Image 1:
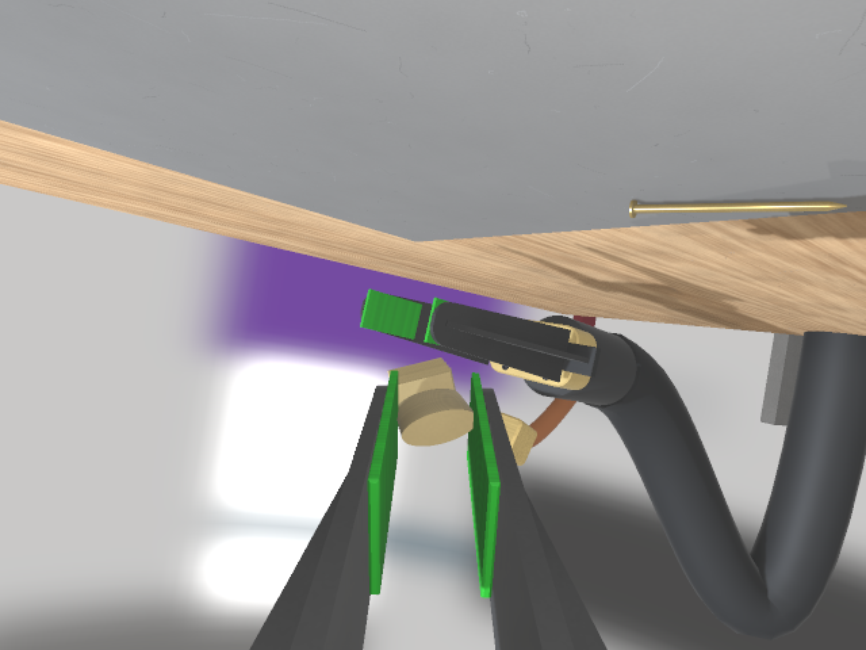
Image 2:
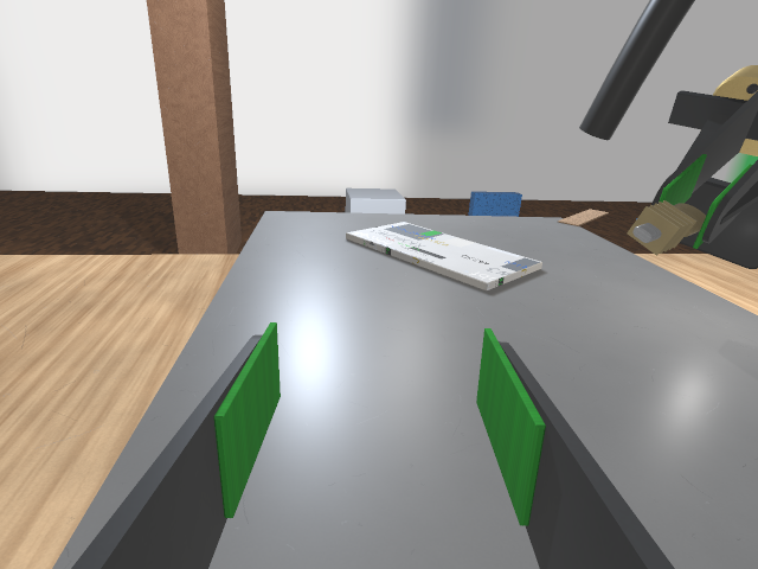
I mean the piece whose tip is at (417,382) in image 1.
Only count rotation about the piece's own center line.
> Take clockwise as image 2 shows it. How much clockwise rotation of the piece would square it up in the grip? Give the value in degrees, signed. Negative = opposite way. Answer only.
-14

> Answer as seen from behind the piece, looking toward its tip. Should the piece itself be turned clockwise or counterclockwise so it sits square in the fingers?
Clockwise

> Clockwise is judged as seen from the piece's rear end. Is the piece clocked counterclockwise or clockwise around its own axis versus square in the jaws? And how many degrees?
14° counterclockwise

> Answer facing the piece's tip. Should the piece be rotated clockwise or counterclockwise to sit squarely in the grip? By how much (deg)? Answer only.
14° counterclockwise
